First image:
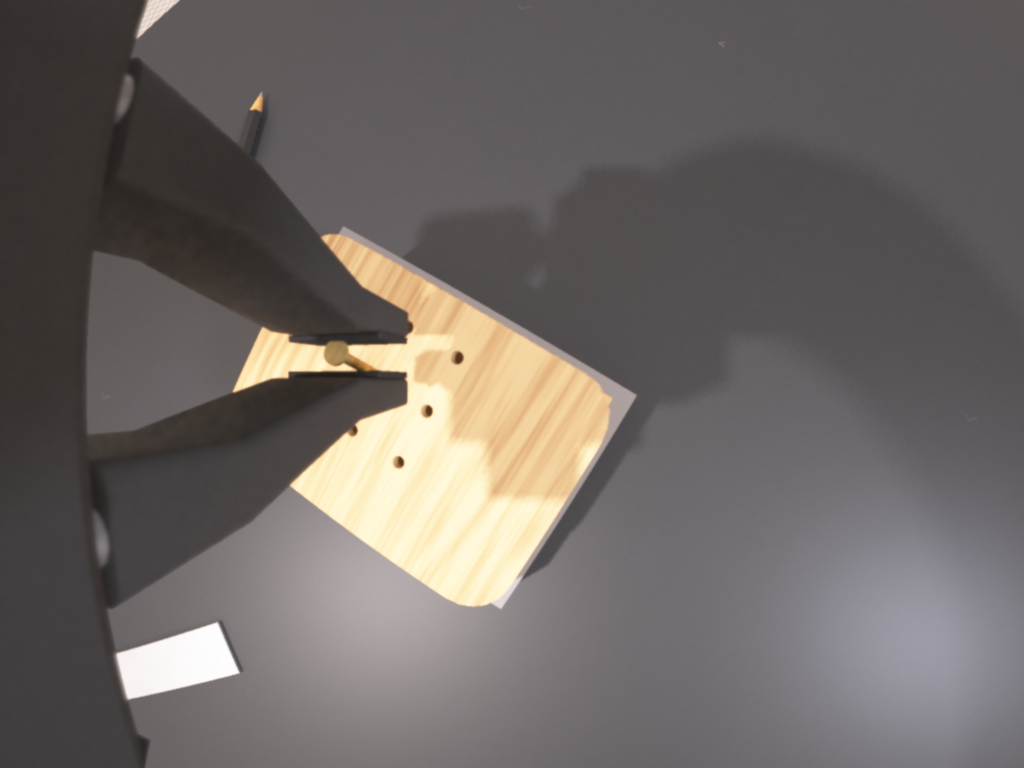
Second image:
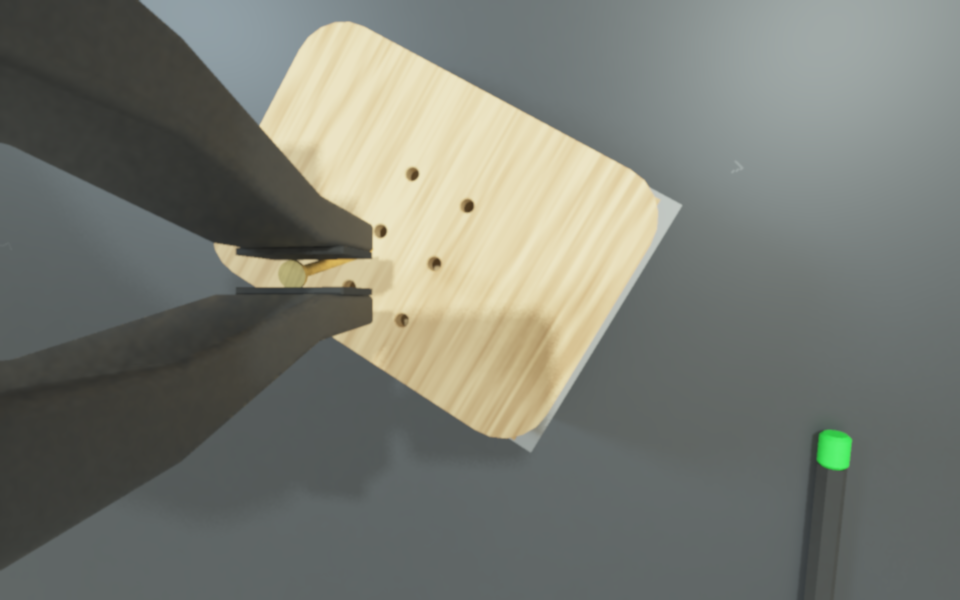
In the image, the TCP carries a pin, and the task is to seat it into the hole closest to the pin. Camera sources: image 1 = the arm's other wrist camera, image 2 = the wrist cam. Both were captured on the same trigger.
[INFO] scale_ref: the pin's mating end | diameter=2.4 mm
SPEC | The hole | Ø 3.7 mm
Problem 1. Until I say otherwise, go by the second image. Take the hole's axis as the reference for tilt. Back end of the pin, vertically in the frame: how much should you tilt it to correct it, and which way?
11°, up
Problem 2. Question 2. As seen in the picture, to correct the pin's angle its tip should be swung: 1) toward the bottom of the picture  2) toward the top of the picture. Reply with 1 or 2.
1
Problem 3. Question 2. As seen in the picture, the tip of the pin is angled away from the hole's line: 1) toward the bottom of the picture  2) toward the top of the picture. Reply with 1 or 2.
2
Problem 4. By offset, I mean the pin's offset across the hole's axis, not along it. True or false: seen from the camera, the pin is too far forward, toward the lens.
True
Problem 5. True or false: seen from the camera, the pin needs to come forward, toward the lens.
False
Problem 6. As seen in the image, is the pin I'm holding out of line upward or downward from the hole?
downward
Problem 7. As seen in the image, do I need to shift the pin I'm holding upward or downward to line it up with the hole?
upward
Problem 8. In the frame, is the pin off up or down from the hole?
down
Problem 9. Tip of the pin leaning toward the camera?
No
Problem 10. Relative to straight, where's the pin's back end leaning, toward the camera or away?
It's leaning toward the camera.
